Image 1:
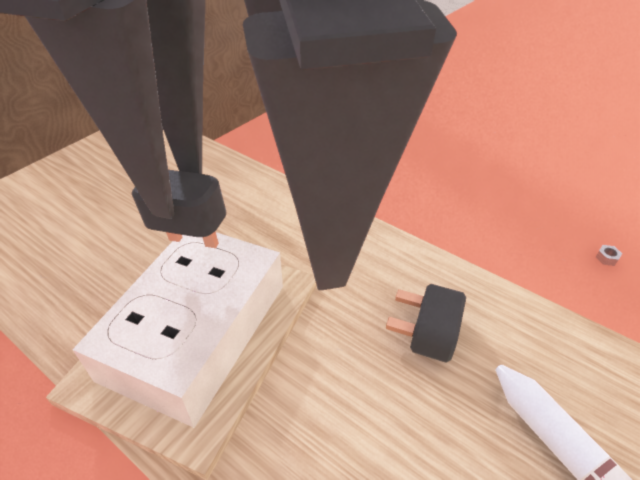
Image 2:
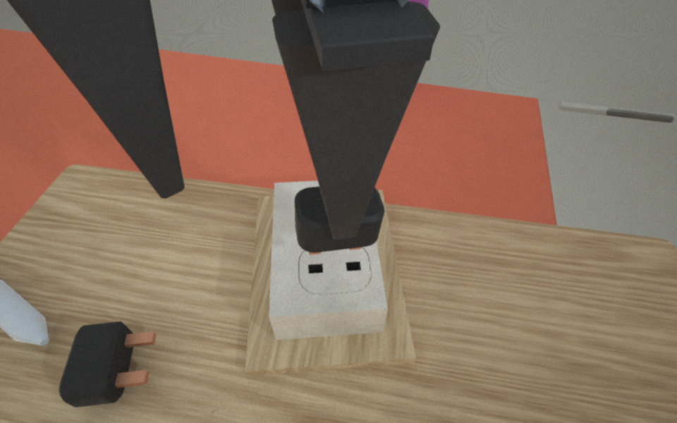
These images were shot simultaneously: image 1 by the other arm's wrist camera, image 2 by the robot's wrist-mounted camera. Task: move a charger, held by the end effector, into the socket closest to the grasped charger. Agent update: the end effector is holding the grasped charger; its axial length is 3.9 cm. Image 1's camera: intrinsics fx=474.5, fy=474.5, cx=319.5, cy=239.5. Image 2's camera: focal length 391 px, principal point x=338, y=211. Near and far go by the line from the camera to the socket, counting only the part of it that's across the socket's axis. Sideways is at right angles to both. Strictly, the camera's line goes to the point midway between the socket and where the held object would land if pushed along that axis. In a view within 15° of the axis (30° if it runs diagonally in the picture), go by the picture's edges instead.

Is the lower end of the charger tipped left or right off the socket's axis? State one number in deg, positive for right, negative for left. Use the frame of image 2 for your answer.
-4
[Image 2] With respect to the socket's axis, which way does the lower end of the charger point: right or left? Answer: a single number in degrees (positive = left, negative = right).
4
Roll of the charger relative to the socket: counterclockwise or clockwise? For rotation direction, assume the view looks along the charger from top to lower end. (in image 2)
Counterclockwise
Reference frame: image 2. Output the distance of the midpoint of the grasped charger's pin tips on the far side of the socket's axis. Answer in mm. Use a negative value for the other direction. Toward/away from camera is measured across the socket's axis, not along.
-0.4
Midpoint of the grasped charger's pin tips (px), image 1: x=194, y=242
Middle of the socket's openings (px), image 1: x=200, y=266
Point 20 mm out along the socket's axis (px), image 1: x=193, y=241
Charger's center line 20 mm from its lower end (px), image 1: x=184, y=214
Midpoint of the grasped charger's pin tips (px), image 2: x=334, y=249
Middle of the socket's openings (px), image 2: x=334, y=267
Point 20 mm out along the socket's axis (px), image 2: x=334, y=247
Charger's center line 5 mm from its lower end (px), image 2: x=335, y=244
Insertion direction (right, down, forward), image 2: [0.00, 0.64, 0.77]
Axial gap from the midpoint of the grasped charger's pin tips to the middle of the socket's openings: 19.0 mm
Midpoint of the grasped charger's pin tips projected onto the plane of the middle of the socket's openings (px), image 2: x=334, y=267
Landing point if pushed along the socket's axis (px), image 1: x=200, y=266
